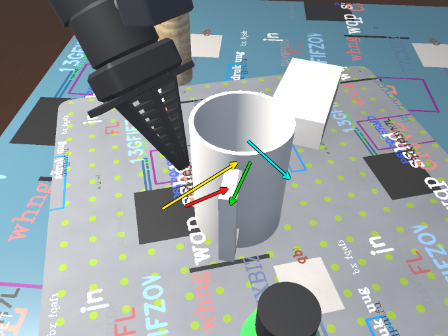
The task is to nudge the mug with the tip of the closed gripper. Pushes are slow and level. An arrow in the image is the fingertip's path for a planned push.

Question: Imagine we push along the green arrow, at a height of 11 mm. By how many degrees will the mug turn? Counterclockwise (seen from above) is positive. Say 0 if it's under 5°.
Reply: 14
